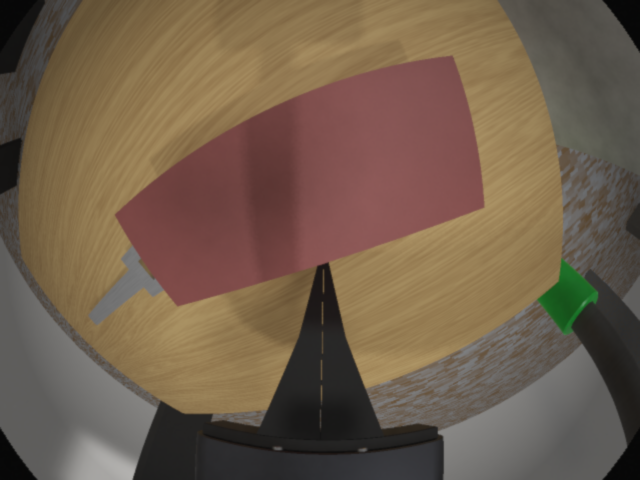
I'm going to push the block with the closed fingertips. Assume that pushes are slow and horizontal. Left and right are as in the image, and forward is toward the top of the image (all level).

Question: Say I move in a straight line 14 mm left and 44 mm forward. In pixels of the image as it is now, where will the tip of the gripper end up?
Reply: [296, 190]

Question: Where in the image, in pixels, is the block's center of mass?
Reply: [284, 184]

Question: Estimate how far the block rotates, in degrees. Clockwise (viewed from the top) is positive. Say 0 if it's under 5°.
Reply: 0
